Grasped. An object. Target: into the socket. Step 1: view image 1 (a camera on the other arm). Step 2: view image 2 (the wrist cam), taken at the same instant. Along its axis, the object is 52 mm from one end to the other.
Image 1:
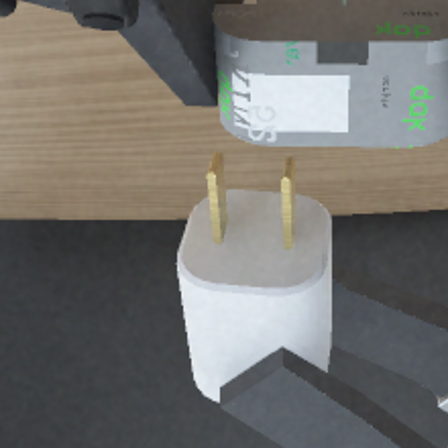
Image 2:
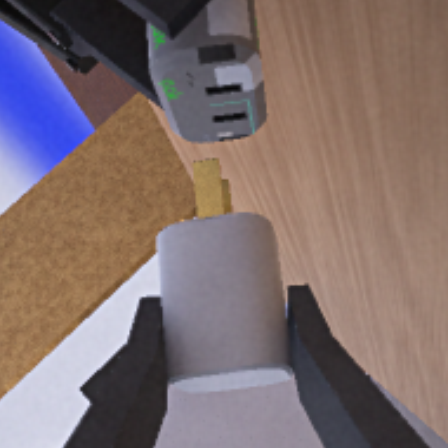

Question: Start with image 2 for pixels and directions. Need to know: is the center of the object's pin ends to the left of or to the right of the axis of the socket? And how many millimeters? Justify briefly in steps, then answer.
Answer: Tip at (211, 171), socket at (227, 104)
Gap along the axis ≈ 9.0 mm
Pushed straight in, it lands at (208, 138)
Its miss has a component of 21.6 px to the left
Scale that way ≈ 4.16 px/mm
Offset = 21.6 / 4.16 = 5.2 mm
So: 5.2 mm left
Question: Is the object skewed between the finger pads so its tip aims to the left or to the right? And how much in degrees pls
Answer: 2 degrees left
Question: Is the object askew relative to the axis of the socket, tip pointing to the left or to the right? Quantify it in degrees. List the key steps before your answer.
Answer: Tip at (211, 171)
50 mm back along its center line: (231, 371)
If it were straight, that would be at (228, 371)
The difference has a component of 3.5 px to the right
At about 4.38 px/mm, that's 3.5 / 4.38 = 0.8 mm
Its tail end leans asin(0.8 / 50) = 1° that way, so its tip points to the left
So: 1 degree left
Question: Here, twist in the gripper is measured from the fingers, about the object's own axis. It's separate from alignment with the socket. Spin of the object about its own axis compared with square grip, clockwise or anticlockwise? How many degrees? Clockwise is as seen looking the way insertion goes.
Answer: 10 degrees anticlockwise
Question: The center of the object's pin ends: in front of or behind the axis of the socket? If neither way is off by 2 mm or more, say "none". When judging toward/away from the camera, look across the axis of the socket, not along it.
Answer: Behind
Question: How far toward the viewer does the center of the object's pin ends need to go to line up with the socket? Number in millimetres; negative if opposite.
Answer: 15.8
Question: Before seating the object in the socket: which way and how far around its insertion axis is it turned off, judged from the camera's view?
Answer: counterclockwise 4°
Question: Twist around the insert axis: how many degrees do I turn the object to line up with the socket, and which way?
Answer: 4°, clockwise
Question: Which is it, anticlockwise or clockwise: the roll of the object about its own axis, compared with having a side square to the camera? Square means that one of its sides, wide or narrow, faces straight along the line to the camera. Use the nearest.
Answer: Anticlockwise
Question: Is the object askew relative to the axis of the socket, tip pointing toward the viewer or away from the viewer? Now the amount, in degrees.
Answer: 0 degrees
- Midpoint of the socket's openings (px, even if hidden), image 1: (341, 101)
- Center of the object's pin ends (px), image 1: (251, 164)
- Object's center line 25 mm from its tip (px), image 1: (257, 267)
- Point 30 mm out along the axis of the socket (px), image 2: (238, 226)
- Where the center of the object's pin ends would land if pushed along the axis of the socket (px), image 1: (248, 122)
